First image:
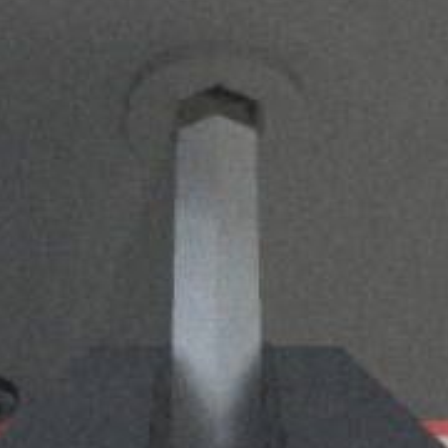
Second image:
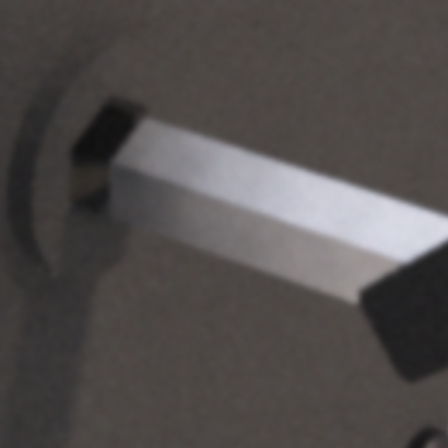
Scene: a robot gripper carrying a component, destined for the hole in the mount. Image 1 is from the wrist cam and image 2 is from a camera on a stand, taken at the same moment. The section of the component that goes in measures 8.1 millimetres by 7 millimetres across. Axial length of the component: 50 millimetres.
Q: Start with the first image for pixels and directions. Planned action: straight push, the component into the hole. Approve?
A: Yes. It's lined up and straight, so guide it straight in.
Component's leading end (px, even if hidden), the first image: [216, 141]
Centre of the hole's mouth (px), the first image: [217, 122]
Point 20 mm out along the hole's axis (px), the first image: [217, 296]
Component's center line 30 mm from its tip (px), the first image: [216, 423]
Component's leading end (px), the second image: [137, 170]
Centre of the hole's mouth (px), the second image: [109, 160]
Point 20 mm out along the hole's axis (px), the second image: [352, 244]
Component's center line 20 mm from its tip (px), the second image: [383, 254]
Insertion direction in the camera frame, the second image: [-0.75, -0.34, 0.57]
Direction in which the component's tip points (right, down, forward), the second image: [-0.75, -0.34, 0.57]
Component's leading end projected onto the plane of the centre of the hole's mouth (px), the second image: [108, 160]
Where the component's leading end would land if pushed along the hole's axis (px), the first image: [216, 122]
